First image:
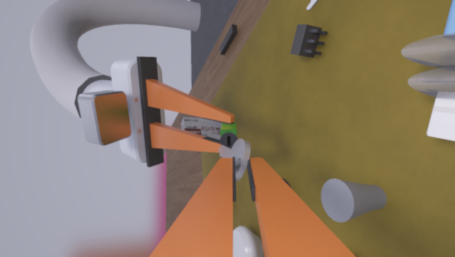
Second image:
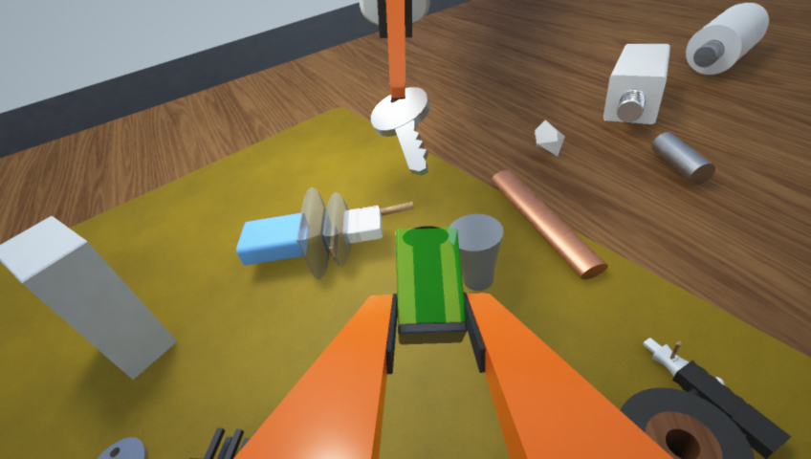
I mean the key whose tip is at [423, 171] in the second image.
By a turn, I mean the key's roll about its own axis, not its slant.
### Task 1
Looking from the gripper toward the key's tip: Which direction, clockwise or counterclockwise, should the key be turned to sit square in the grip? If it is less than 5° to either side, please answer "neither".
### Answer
Counterclockwise
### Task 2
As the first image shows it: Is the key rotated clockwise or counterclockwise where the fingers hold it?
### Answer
Clockwise
